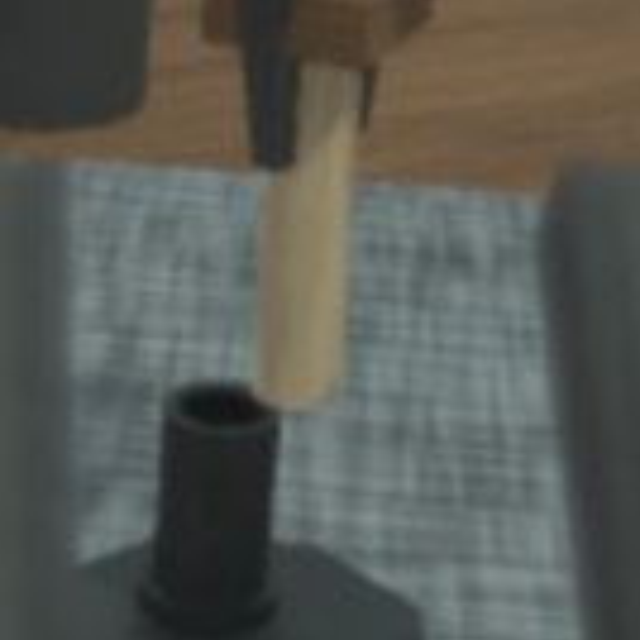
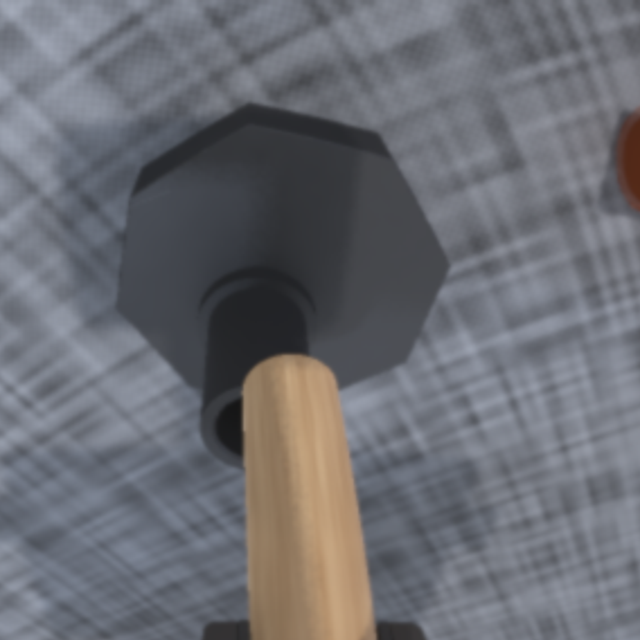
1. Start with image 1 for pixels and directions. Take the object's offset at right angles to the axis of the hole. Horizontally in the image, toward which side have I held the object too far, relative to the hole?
The right.
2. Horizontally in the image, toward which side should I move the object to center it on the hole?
The left.
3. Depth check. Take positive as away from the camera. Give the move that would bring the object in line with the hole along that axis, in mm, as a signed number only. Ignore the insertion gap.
+11.1
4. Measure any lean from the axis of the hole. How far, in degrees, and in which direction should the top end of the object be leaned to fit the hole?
2° to the right
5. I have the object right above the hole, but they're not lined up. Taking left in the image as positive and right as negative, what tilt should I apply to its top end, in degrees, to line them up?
-2°
